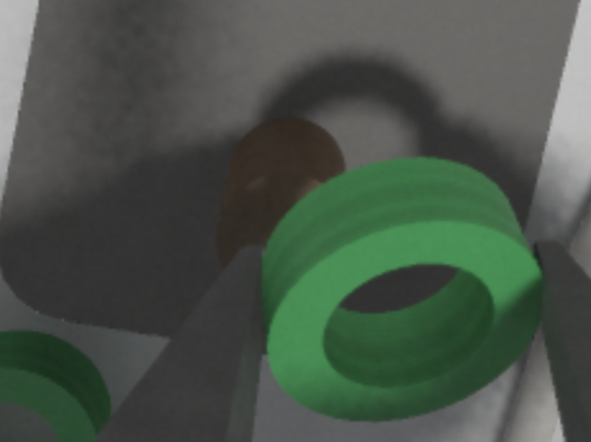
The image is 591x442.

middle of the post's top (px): (284, 239)
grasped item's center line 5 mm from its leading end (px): (401, 297)
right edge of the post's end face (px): (352, 233)
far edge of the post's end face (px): (288, 303)
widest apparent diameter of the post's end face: 137 px
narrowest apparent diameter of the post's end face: 129 px
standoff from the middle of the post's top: 0.0135 m
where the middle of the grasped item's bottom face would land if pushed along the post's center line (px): (379, 192)
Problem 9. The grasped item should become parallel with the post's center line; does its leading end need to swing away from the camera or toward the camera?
away
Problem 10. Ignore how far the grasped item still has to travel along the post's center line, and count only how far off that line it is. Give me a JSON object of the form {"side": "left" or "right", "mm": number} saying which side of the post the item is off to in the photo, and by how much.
{"side": "right", "mm": 12.0}
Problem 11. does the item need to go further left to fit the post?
yes
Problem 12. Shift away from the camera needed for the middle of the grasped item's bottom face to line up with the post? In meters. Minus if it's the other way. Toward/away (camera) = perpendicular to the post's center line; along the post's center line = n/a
+0.0051
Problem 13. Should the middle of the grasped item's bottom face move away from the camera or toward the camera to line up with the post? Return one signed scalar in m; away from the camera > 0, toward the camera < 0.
+0.0051
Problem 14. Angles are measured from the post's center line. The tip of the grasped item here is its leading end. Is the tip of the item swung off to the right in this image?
No.
